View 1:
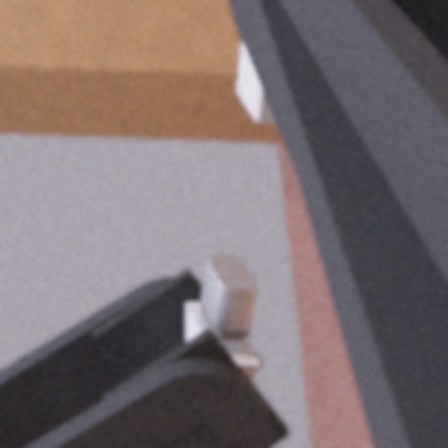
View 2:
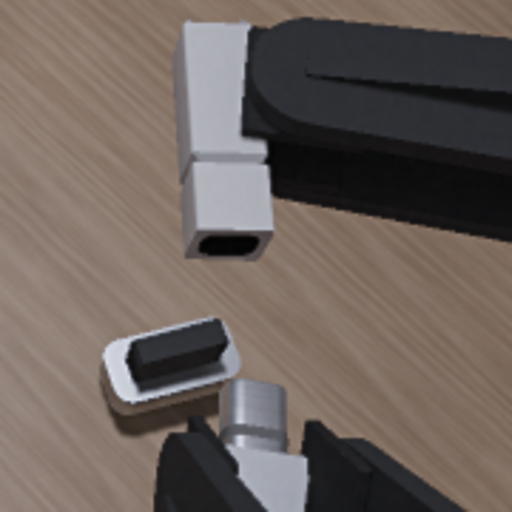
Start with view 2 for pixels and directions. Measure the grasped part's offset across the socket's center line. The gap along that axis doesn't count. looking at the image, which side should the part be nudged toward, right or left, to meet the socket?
left

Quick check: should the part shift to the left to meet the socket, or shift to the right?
It should shift to the left.

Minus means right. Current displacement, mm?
-2 mm

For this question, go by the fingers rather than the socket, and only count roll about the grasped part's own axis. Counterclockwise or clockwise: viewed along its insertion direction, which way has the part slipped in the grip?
It has slipped clockwise in the grip.

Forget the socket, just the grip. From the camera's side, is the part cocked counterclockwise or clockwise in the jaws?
clockwise

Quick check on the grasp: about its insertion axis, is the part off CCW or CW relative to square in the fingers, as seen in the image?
CW

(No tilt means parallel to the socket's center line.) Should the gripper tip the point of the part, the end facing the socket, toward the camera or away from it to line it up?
Toward the camera

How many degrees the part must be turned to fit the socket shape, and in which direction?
5.8° counterclockwise

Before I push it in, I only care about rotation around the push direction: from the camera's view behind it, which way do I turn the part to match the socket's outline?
Counterclockwise

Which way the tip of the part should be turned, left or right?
It should be turned to the left.

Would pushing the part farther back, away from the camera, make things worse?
No
